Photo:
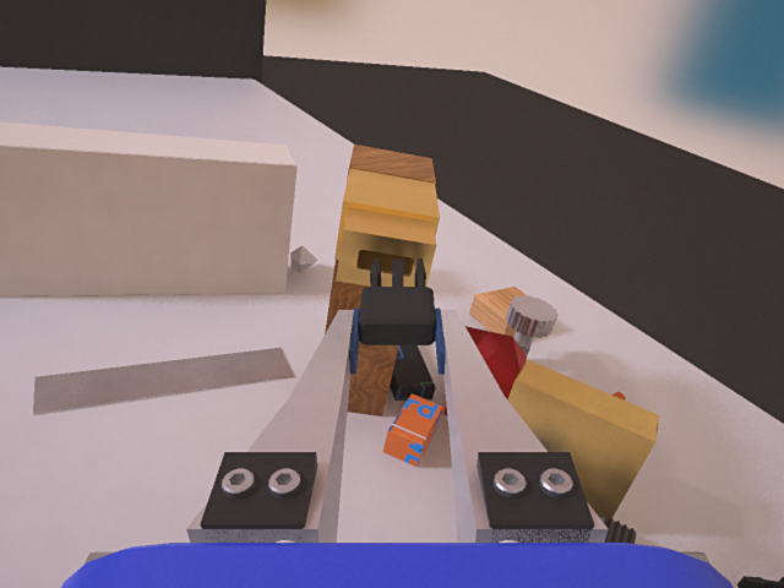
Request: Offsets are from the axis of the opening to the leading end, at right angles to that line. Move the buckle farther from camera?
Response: No
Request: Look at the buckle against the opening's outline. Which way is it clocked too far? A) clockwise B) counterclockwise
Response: B
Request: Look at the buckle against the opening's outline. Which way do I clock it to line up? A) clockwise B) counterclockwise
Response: A
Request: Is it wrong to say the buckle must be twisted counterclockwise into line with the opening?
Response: Yes
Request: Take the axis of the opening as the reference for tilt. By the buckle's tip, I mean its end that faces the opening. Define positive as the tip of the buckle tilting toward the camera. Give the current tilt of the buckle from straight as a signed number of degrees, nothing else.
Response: 4
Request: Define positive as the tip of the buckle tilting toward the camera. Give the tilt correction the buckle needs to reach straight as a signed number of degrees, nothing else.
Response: -4
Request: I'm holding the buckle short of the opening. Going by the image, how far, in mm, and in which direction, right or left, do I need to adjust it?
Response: 4.4 mm, left
